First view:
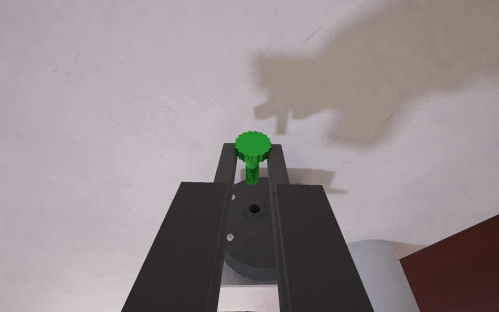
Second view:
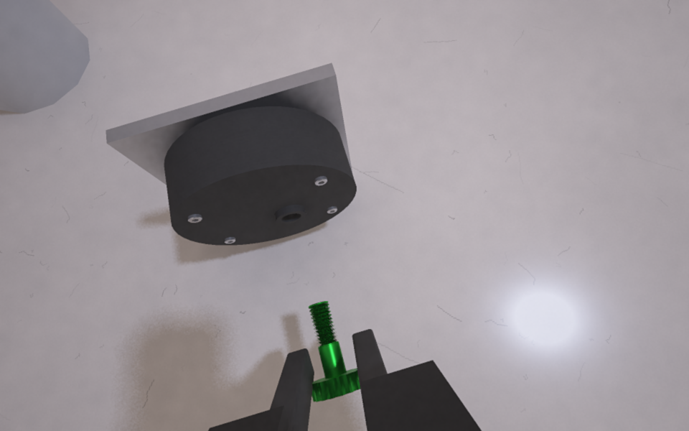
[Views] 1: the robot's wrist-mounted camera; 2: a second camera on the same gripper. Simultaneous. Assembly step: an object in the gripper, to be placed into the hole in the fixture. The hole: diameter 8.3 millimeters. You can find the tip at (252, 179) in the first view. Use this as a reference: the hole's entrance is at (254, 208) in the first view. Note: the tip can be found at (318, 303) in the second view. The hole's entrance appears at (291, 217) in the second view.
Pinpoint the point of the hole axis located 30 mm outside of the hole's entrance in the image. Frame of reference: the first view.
(255, 182)
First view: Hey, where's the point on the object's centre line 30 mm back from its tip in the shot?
(253, 144)
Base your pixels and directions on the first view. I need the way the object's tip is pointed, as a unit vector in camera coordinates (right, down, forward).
[-0.01, 0.69, 0.73]
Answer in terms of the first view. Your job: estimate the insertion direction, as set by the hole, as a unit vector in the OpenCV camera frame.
[-0.01, 0.69, 0.73]
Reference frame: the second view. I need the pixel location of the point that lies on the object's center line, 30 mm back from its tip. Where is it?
(339, 390)
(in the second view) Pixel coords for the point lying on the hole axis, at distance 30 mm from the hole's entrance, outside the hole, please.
(308, 288)
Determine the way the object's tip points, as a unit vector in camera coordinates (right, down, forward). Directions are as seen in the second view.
[-0.27, -0.91, 0.32]
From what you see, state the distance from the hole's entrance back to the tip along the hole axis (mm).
36.7 mm
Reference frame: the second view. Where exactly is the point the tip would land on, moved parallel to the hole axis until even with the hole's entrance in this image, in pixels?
(295, 213)
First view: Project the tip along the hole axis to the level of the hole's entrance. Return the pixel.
(251, 212)
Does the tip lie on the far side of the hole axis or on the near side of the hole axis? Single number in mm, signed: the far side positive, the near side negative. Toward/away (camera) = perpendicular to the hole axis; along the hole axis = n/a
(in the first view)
-3.0
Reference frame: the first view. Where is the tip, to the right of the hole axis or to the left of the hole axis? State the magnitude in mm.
left, 2.4 mm
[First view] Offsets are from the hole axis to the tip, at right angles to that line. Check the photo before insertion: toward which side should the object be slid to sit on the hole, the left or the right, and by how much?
The right, 2.4 mm
